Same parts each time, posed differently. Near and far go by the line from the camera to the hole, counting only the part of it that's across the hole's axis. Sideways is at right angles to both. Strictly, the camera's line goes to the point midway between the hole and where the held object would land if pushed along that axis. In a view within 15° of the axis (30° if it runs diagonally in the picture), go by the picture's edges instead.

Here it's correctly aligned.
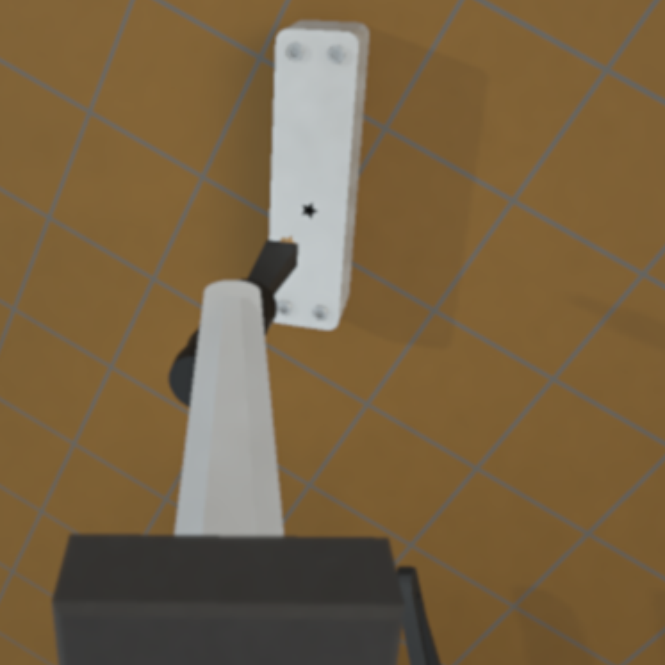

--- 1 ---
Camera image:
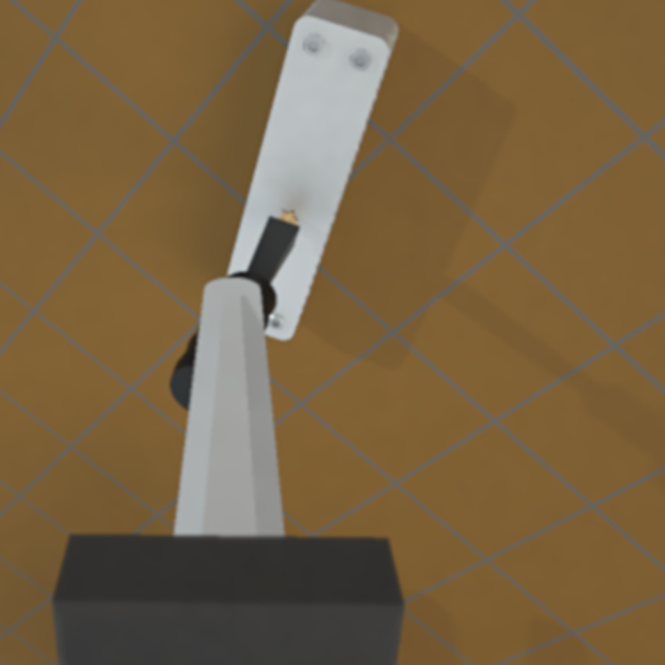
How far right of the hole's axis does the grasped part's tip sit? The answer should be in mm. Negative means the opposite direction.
0.0

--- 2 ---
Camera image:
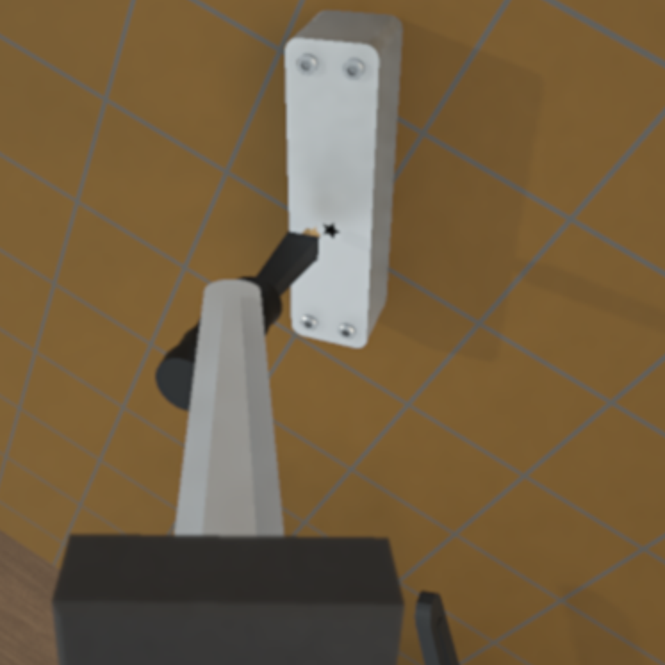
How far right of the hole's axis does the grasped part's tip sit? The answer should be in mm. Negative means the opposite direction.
-3.3

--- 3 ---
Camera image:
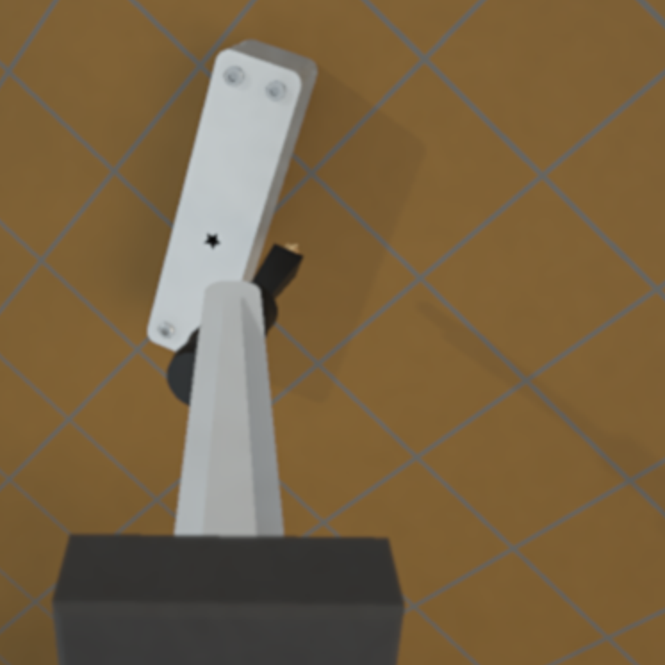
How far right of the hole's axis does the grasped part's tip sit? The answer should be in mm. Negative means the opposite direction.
21.9

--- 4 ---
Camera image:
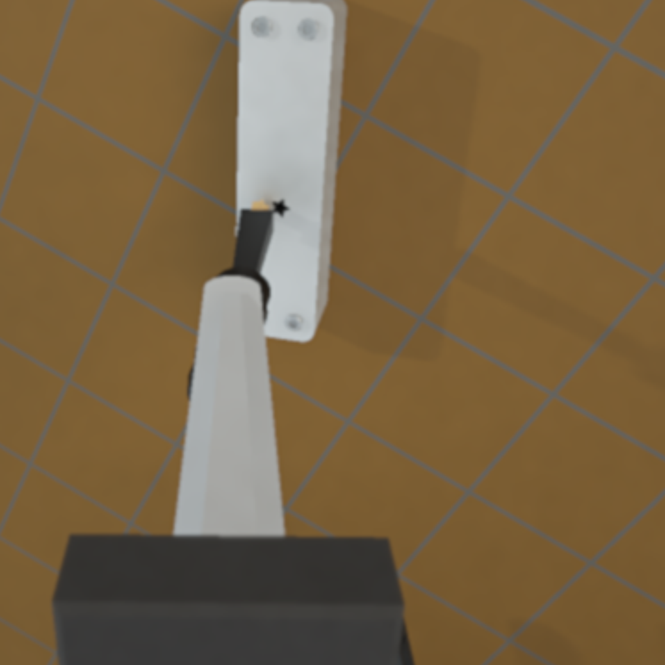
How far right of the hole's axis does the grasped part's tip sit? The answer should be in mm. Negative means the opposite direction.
-4.9
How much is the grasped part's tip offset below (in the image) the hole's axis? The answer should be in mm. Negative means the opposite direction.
-0.2
